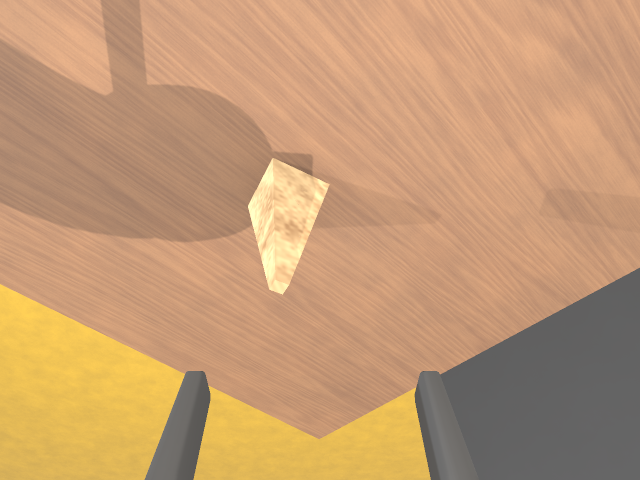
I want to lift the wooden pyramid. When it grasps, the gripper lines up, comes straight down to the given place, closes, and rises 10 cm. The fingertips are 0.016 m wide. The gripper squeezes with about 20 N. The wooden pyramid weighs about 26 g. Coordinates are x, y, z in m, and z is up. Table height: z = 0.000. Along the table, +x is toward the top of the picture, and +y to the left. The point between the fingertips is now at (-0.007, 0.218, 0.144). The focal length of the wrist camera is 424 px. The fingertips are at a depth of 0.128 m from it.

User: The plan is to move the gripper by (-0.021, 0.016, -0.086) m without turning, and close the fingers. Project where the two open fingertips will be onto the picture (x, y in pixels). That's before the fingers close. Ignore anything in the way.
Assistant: (218, 256) and (346, 256)

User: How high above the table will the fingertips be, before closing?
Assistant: 0.058 m

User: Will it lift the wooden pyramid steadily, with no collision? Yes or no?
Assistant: Yes

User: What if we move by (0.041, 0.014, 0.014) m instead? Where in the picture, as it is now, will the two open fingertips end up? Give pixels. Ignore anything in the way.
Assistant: (100, 330) and (392, 331)

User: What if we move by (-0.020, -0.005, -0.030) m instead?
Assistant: (244, 347) and (408, 347)

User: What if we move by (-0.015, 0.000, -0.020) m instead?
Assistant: (225, 358) and (400, 358)

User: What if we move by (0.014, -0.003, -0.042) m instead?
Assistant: (233, 259) and (408, 260)
